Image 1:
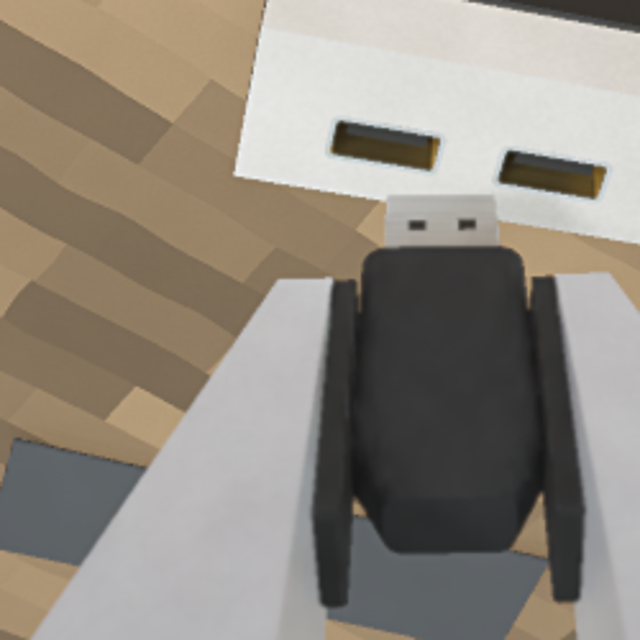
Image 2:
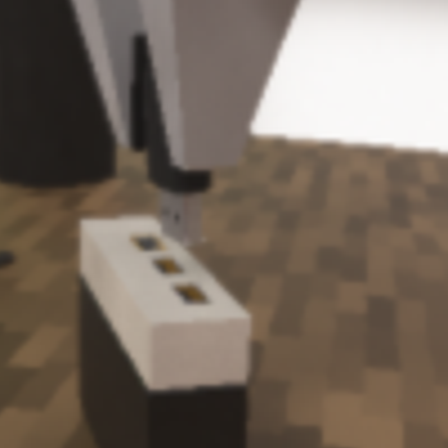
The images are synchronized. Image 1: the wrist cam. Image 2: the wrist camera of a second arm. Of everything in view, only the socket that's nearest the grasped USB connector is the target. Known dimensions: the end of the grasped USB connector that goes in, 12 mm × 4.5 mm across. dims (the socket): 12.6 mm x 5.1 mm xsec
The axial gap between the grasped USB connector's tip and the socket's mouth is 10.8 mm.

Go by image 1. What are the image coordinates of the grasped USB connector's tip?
(441, 210)
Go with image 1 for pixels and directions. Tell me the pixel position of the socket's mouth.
(385, 145)
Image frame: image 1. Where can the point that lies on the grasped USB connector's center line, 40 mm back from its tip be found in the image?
(449, 506)
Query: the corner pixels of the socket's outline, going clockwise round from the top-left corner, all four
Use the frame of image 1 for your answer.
(336, 119), (441, 137), (432, 171), (329, 153)
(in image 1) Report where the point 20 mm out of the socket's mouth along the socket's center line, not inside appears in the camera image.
(379, 262)
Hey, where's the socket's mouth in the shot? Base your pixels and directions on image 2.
(191, 293)
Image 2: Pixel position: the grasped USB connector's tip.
(181, 238)
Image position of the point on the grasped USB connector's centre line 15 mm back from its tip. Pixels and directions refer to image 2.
(178, 172)
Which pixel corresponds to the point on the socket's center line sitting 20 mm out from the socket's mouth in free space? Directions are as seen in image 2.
(193, 205)
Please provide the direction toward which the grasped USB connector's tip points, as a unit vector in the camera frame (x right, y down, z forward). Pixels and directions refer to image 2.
[0.05, 0.89, 0.44]
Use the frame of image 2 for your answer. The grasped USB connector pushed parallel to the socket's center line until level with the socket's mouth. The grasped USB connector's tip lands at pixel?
(180, 284)
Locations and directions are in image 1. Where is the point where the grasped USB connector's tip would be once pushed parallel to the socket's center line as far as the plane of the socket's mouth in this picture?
(439, 150)
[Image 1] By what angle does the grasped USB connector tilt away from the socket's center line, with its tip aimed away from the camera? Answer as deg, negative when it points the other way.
4
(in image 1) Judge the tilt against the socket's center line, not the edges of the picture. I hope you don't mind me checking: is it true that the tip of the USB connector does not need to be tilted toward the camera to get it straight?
No
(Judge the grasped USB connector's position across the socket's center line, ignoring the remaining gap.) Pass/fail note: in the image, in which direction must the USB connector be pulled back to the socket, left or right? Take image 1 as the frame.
Left
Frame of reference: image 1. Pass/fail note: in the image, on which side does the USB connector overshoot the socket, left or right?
Right
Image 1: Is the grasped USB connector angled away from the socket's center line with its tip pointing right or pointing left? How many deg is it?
0°
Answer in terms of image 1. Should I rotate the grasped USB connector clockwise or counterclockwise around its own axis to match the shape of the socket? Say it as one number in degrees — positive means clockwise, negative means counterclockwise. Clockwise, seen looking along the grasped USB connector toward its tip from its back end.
13
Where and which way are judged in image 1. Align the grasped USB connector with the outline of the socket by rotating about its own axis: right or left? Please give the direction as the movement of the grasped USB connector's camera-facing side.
right
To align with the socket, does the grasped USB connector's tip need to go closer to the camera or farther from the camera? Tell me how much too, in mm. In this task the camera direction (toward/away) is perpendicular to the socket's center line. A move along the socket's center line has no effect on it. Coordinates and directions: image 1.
closer, 0.5 mm
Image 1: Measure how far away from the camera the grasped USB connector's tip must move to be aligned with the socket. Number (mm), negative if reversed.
-0.5
